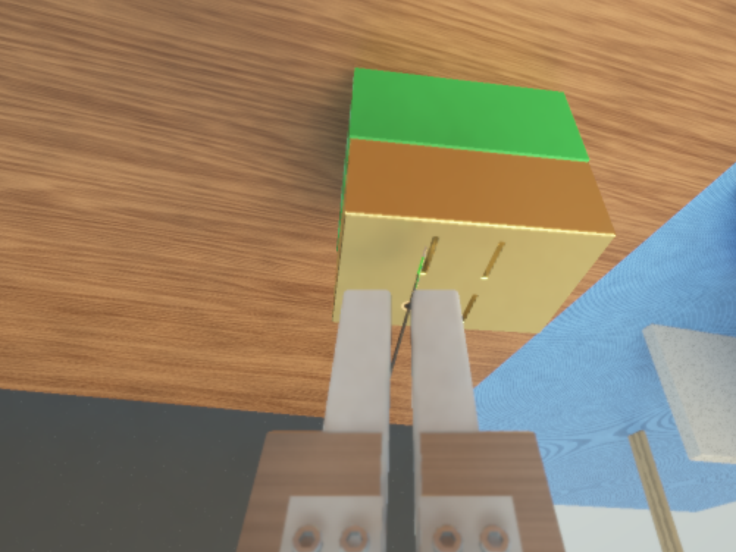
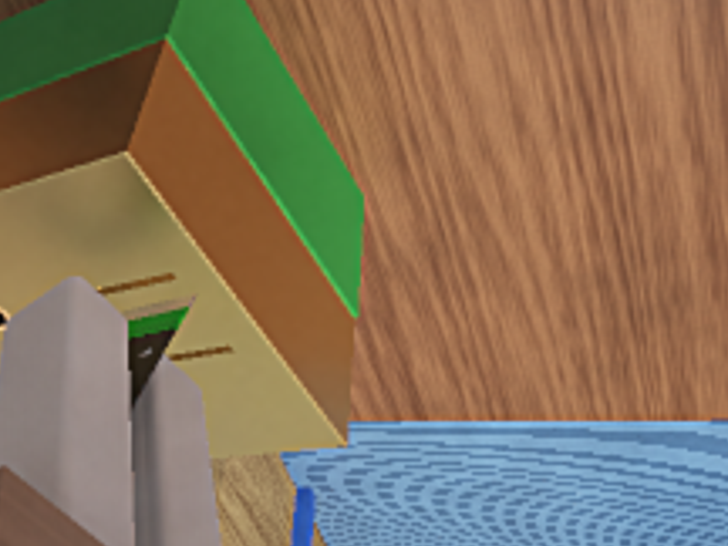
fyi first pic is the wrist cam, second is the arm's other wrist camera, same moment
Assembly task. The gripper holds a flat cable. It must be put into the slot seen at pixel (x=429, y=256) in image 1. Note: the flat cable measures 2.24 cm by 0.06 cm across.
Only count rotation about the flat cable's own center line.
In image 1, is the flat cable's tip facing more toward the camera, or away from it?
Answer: away

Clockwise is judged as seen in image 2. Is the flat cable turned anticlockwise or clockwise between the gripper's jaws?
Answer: clockwise

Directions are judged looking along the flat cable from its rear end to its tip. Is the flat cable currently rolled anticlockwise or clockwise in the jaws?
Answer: clockwise

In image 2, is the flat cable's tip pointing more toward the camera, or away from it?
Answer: away
